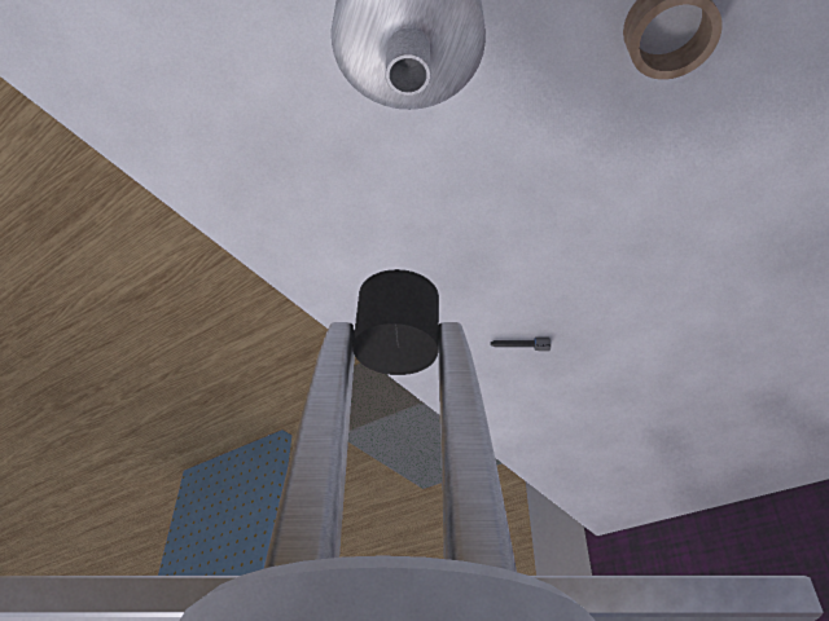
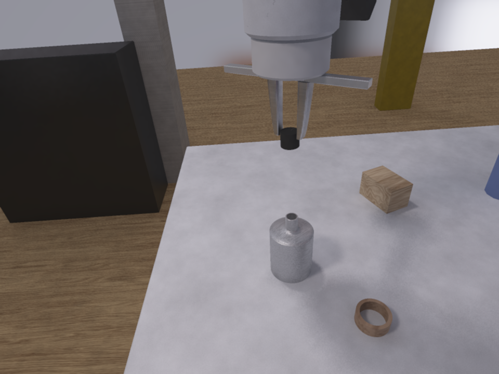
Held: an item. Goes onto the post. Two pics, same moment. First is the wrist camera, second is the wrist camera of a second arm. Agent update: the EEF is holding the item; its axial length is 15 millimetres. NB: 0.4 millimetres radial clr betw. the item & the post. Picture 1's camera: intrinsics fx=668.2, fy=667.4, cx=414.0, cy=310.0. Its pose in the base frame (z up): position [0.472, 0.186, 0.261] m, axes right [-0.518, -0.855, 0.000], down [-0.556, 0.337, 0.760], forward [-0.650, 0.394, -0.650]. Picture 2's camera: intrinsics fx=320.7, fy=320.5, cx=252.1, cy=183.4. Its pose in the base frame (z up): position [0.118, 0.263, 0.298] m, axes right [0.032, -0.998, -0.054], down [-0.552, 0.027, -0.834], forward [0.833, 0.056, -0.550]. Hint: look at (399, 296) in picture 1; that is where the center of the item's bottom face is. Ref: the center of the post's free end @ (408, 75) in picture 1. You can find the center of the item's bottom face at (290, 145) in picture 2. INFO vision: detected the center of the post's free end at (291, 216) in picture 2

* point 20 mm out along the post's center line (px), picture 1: (407, 114)
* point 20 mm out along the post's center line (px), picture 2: (292, 201)
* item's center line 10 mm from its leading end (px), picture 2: (289, 135)
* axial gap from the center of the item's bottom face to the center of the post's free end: 84 mm
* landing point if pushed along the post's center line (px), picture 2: (289, 217)
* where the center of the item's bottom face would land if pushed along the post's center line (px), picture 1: (403, 84)

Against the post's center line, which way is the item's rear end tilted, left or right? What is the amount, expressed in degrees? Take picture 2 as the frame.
2° left

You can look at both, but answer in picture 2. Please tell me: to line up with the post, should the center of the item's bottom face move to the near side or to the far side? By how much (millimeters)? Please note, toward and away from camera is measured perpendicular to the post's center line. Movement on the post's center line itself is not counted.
2 mm to the far side

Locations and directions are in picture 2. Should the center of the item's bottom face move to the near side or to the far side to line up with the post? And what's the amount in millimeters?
2 mm to the far side
